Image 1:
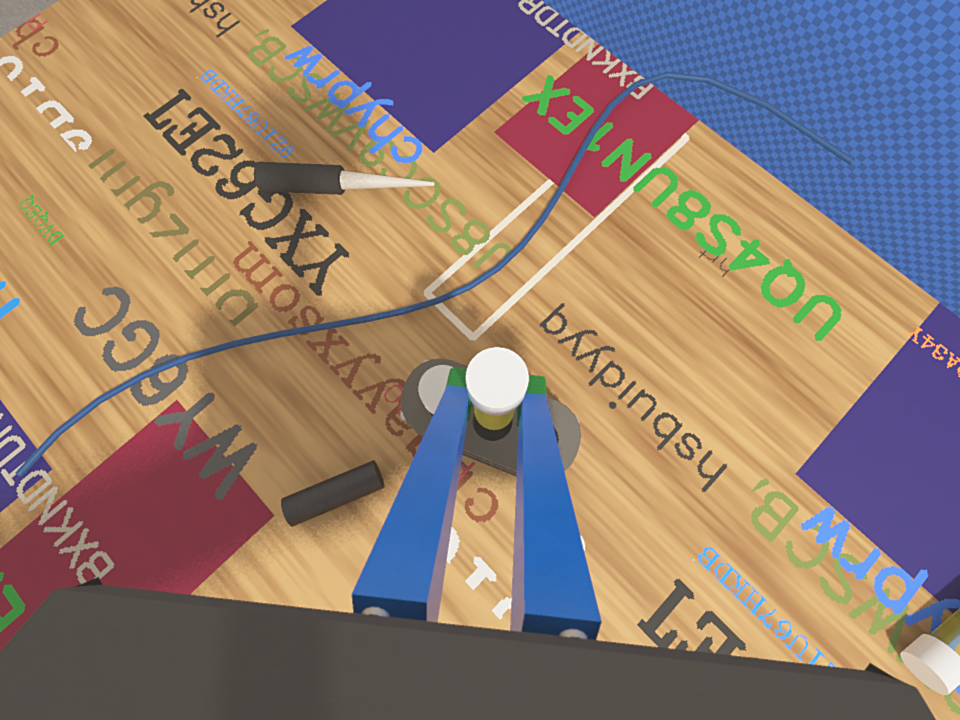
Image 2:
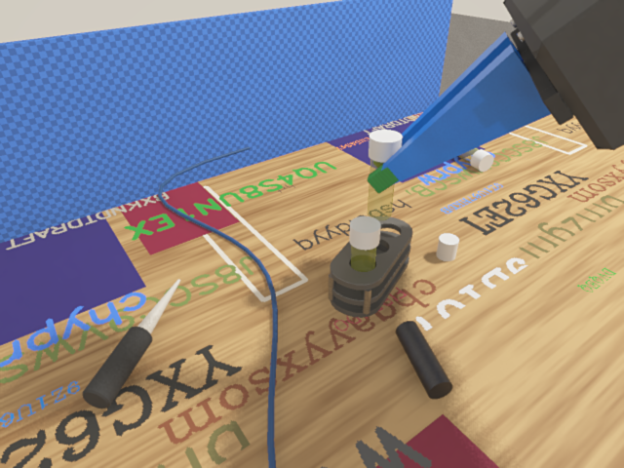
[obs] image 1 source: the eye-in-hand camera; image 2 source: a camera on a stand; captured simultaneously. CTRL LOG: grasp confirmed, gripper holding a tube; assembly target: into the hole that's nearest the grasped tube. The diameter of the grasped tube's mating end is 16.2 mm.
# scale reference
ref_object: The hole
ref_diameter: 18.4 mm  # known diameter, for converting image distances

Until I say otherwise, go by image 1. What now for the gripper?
It's lined up and straight, so slide it straight in.
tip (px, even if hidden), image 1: (494, 410)
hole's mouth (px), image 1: (492, 420)
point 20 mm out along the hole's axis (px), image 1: (493, 413)
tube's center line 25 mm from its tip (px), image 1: (495, 398)
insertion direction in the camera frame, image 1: [0.01, 0.27, 0.96]
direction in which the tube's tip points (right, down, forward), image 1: [0.01, 0.27, 0.96]
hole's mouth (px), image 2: (376, 246)
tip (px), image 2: (379, 215)
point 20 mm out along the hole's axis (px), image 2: (378, 222)
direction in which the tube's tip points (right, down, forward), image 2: [0.02, 0.82, 0.58]
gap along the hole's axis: 26.0 mm
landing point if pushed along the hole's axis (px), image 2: (376, 245)
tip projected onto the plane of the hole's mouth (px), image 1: (493, 420)
